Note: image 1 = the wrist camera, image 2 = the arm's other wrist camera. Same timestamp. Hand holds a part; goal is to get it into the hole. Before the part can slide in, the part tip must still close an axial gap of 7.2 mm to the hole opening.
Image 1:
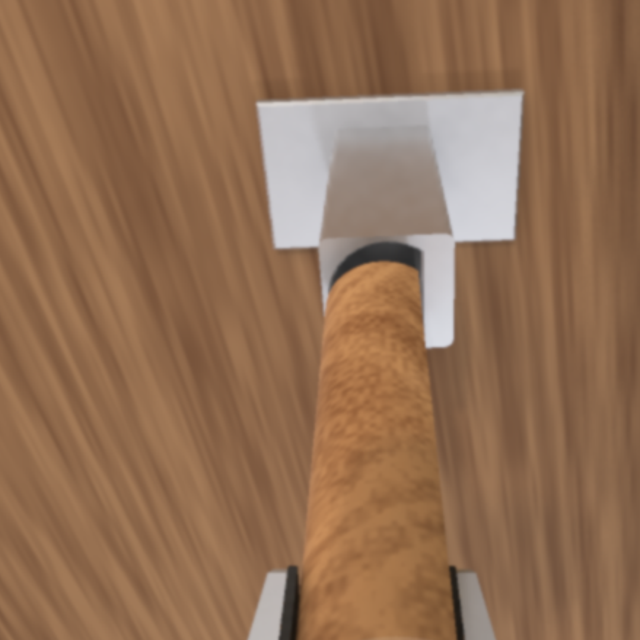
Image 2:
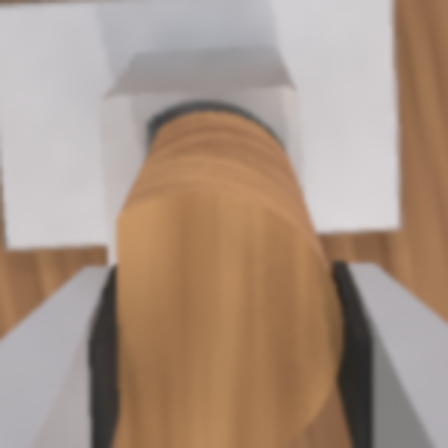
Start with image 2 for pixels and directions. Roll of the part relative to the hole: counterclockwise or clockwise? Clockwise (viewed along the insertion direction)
Clockwise
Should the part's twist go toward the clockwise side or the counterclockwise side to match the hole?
counterclockwise
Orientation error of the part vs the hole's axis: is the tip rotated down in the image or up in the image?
Down
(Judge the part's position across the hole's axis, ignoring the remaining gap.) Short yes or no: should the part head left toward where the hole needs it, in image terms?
Yes
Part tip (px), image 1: (383, 311)
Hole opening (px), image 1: (388, 294)
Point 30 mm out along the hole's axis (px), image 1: (391, 373)
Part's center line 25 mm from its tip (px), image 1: (385, 384)
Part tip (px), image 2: (211, 199)
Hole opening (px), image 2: (203, 190)
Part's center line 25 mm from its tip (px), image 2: (208, 226)
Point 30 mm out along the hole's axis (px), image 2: (200, 231)
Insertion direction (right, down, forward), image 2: [0.01, -0.18, 0.98]
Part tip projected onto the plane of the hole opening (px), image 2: (211, 190)
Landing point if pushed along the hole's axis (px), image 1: (382, 294)
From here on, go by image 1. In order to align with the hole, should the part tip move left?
No
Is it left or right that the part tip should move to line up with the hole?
Right
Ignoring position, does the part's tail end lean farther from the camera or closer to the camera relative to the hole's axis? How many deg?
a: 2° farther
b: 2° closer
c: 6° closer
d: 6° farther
a
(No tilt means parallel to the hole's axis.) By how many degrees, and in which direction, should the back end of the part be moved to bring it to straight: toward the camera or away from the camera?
2°, toward the camera
